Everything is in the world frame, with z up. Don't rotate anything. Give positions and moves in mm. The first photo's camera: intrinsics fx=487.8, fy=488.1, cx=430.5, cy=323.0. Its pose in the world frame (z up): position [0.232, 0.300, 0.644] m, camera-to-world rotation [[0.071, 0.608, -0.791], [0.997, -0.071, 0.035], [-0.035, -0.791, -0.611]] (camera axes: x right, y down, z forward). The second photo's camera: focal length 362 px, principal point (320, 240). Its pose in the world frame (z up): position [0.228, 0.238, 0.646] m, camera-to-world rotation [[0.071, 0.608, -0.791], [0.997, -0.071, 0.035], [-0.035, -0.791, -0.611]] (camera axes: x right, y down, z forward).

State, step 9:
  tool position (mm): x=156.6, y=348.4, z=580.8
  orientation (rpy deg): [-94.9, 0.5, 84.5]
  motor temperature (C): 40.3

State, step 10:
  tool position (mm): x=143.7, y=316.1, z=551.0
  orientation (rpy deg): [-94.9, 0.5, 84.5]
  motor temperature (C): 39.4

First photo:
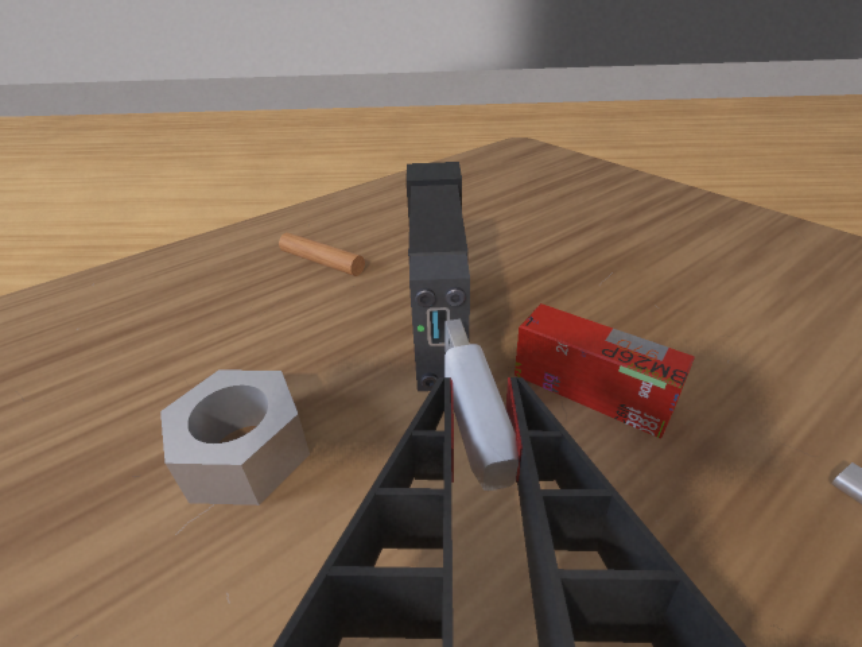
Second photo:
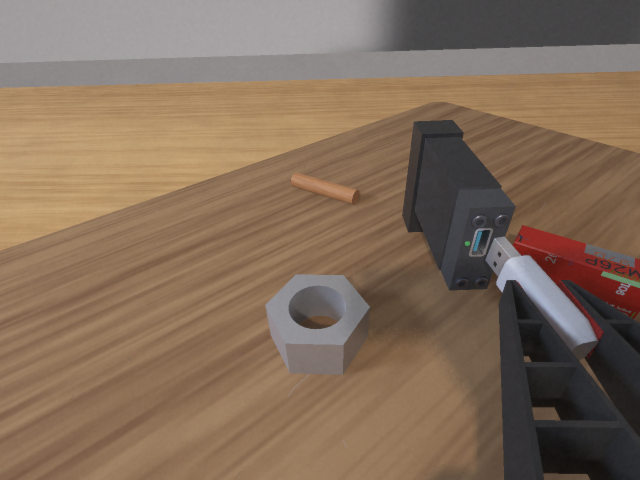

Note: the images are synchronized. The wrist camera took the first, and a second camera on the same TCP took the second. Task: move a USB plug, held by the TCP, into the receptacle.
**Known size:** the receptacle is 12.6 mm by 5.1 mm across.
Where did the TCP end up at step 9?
x=156.6, y=348.4, z=580.8
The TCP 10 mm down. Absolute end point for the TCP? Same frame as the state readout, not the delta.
x=143.7, y=316.1, z=541.0
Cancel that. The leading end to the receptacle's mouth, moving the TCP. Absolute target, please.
x=139.5, y=312.4, z=550.8
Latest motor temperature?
39.4 C
